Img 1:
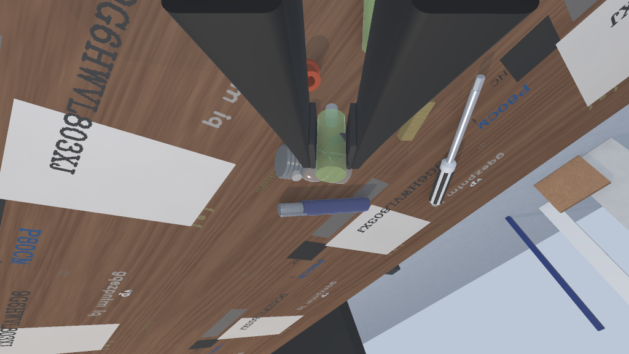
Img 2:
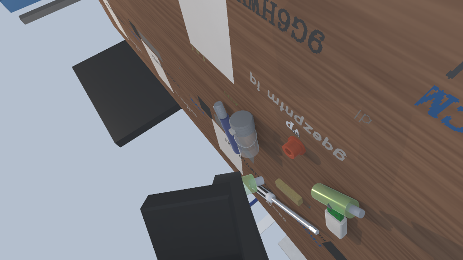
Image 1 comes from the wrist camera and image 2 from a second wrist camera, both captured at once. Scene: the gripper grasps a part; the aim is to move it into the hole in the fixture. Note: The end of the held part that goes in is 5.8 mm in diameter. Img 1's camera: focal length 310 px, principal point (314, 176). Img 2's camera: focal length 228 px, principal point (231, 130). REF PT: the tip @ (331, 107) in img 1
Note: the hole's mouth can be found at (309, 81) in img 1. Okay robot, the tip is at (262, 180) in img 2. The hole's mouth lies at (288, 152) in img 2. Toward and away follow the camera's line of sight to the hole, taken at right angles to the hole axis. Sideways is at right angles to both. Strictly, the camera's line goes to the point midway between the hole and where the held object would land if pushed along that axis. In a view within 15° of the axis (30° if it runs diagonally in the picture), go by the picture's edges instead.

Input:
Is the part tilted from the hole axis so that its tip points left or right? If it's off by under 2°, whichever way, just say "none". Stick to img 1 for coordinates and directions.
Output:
Right
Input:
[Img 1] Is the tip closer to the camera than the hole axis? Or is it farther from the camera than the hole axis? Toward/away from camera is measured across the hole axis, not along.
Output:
Closer
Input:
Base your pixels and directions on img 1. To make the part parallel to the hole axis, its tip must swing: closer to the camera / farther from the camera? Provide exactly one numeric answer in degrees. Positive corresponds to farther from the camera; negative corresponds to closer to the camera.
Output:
1
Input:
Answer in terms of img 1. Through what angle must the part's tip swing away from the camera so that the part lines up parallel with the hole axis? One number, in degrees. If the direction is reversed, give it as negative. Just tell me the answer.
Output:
1
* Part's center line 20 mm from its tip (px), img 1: (331, 140)
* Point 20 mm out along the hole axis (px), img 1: (320, 102)
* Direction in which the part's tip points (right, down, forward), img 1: [0.03, -0.85, 0.52]
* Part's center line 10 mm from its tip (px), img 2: (249, 184)
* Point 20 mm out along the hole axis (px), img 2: (268, 168)
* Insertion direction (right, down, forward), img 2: [0.79, -0.56, 0.25]
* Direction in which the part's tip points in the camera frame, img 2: [0.95, -0.24, 0.22]
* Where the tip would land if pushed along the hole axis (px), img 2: (292, 156)
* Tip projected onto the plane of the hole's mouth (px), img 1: (314, 75)
